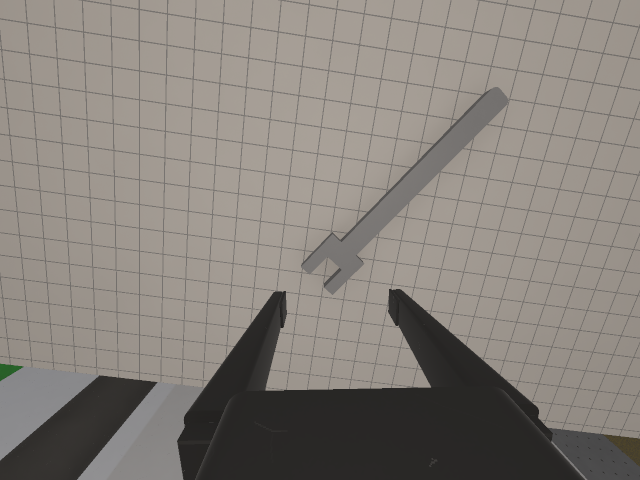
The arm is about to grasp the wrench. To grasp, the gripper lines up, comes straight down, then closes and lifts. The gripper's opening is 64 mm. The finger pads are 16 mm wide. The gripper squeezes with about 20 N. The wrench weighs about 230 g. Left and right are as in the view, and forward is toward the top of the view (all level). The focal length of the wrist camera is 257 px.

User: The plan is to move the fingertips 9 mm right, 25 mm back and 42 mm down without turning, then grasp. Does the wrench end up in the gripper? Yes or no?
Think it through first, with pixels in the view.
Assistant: Open fingertips: [305, 308] and [384, 306]
Their height above the table: 7 mm
Way in: clear.
Between the pads: nothing. They close 5 mm to the side of it.
Answer: No

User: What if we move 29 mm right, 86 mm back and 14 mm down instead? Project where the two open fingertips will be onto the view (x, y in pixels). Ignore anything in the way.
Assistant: [330, 400] and [415, 398]

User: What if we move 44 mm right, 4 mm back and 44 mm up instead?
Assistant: [370, 353] and [508, 350]
